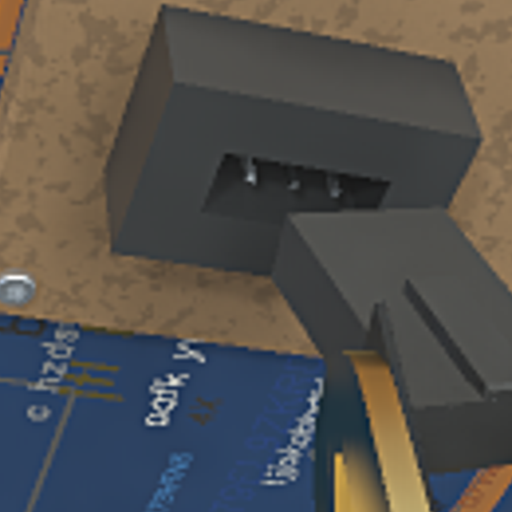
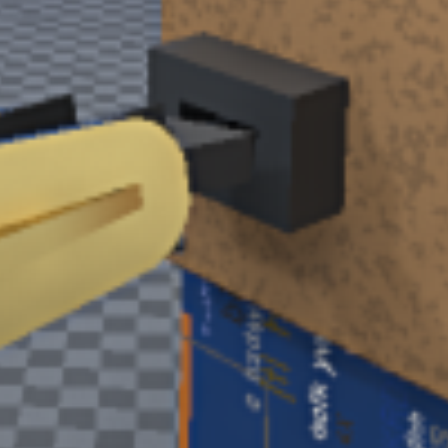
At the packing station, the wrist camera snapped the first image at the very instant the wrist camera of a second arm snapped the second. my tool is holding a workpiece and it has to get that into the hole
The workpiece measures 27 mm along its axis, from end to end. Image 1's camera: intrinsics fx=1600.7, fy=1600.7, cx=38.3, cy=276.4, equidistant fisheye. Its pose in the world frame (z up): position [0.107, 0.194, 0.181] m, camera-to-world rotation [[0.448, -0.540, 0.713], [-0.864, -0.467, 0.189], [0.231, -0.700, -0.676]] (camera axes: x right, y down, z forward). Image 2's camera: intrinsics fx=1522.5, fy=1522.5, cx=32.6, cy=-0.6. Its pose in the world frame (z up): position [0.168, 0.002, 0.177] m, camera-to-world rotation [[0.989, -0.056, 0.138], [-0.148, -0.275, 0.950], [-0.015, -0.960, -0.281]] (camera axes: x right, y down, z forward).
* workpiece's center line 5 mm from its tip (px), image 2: (186, 151)
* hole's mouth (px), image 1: (296, 197)
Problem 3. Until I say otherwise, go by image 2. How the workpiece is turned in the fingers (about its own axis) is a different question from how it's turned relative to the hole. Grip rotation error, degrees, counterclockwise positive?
-6°
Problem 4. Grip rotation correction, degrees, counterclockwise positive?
+6°
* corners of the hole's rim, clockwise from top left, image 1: (224, 152), (391, 181), (362, 238), (200, 212)
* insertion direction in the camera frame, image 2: [0.79, -0.18, 0.59]
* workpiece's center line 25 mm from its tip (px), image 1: (486, 420)
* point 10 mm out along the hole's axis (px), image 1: (313, 273)
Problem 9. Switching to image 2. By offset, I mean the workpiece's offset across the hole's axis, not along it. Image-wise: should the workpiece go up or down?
Up
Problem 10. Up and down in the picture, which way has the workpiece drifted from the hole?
Down
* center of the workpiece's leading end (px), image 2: (206, 147)
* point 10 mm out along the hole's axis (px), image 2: (165, 153)
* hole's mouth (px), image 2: (216, 137)
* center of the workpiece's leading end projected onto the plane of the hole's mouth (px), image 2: (237, 137)
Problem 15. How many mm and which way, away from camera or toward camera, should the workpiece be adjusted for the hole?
4.4 mm away from the camera.
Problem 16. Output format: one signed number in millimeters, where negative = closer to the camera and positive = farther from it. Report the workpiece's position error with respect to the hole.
-4.4
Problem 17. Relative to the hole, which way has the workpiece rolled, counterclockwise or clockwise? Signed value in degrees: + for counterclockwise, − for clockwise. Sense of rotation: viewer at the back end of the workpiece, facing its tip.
+5
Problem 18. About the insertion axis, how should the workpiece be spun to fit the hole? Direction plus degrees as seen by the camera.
CW 5°
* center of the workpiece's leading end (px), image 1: (356, 240)
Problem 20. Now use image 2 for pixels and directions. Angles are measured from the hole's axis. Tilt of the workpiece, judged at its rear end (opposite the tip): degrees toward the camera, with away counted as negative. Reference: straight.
15°
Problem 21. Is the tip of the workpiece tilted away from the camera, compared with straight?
Yes
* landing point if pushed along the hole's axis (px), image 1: (344, 194)
